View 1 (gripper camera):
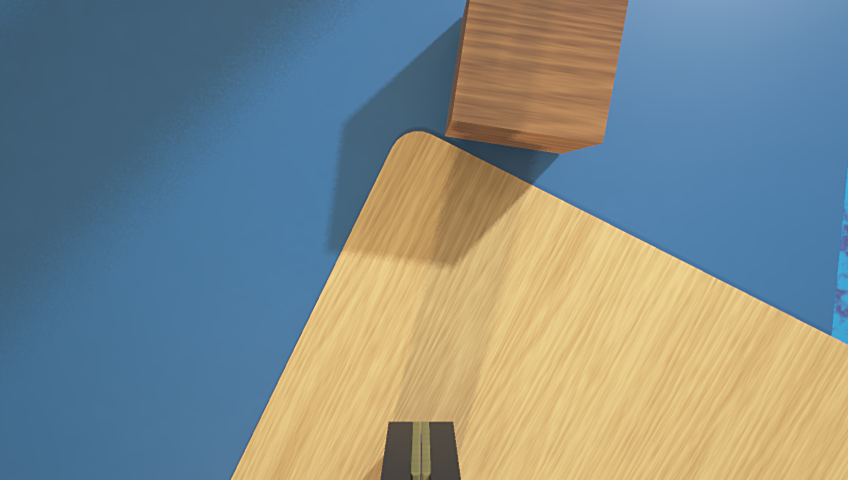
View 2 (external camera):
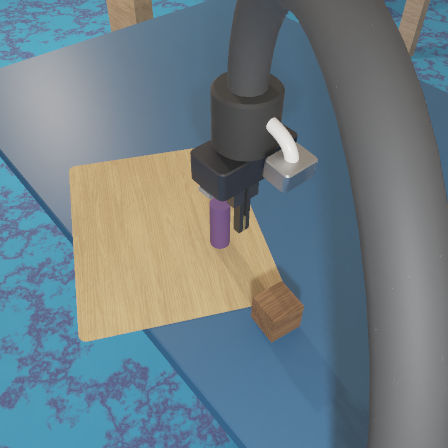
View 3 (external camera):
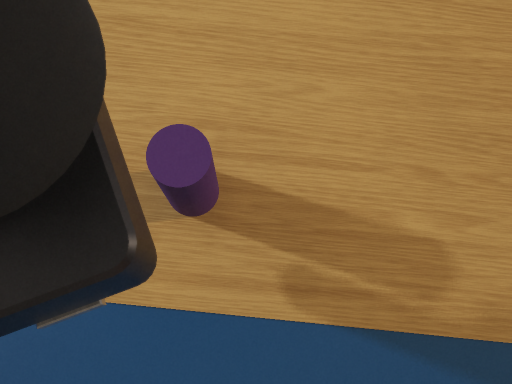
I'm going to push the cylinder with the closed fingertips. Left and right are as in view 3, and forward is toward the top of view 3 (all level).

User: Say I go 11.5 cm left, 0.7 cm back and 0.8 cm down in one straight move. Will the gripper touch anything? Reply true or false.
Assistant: false
